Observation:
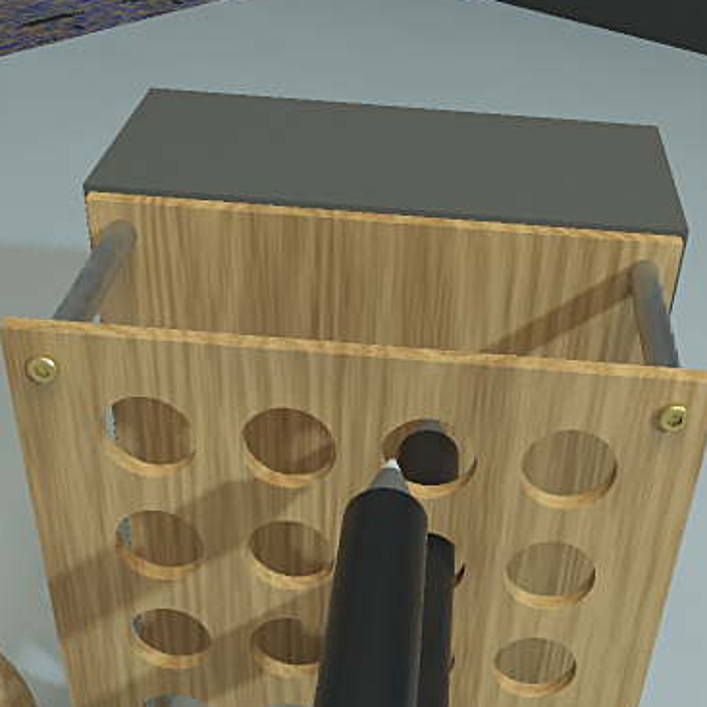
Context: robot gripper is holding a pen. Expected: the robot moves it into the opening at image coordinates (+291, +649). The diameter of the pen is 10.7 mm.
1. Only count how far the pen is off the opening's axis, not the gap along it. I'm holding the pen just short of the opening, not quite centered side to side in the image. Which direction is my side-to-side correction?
Leftward.

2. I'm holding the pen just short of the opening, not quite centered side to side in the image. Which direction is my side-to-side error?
Rightward.

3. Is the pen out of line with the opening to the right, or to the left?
right

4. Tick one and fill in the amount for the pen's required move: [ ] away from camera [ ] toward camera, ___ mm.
Away from camera, 47.0 mm
